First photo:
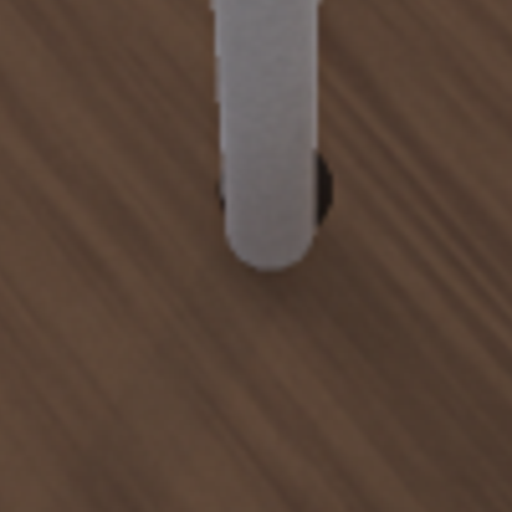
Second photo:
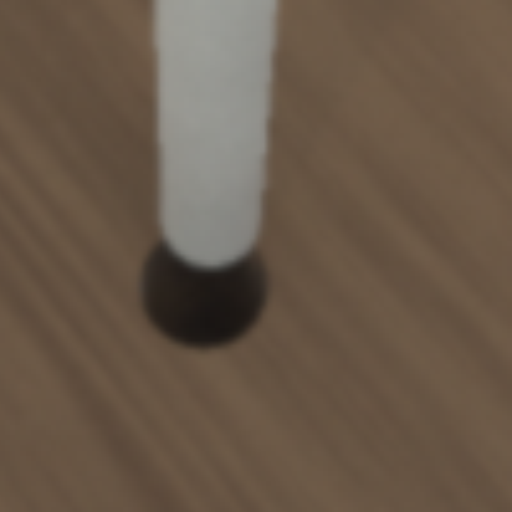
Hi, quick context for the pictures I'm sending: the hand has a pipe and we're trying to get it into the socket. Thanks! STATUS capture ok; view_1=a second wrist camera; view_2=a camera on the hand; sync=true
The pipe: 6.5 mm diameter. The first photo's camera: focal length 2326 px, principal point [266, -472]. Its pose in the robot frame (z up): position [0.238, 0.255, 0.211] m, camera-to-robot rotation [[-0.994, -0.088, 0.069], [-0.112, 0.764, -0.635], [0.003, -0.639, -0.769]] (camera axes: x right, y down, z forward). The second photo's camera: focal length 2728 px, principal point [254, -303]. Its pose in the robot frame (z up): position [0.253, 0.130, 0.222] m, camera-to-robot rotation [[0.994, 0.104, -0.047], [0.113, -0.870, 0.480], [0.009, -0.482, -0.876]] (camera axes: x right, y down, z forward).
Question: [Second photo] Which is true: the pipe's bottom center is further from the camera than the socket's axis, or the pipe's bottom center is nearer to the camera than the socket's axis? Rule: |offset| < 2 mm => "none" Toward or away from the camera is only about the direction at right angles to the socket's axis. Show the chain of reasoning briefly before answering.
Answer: The second photo: bottom at [211, 217], socket at [204, 285]
The first photo: bottom at [270, 226], socket at [275, 188]
Let g be the gap along the axis, d the offset away from the second photo's camera, and s the offset to the right in the second photo
s ≈ 0.5 mm
In the second photo it looks 4.3 mm out along the axis: 0.29 g + 0.96 d = 4.3
In the first photo it looks -2.6 mm out along the axis: 0.41 g - 0.91 d - 0.04 s = -2.6
Solving: g = 2.2 mm, d = 3.8 mm
So: further

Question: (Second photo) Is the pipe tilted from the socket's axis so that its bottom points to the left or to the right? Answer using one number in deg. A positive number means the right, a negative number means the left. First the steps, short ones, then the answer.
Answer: Bottom at [211, 217]
30 mm back along its center line: [214, 49]
If it were straight, that would be at [208, 49]
The difference has a component of 6.5 px to the right
At about 17.84 px/mm, that's 6.5 / 17.84 = 0.4 mm
Its top leans asin(0.4 / 30) = 1° that way, so its bottom points to the left
So: -1

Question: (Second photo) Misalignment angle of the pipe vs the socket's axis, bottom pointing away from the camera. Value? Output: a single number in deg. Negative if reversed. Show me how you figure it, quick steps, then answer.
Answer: Bottom at [211, 217]
30 mm back along its center line: [214, 49]
If it were straight, that would be at [208, 49]
The difference has a component of 0.0 px further from the camera
At about 16.73 px/mm, that's 0.0 / 16.73 = 0.0 mm
Its top leans asin(0.0 / 30) = 0° that way
So: 0
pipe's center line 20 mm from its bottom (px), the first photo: [267, 101]
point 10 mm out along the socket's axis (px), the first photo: [276, 128]
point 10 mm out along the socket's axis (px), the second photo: [202, 238]
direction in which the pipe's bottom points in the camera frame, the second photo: [-0.02, 0.48, 0.88]
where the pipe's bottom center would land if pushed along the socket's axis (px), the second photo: [211, 228]
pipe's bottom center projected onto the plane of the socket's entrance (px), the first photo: [270, 238]

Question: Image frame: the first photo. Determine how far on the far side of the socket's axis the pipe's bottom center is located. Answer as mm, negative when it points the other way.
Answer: -3.9

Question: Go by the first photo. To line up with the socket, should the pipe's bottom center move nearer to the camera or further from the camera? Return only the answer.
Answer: further
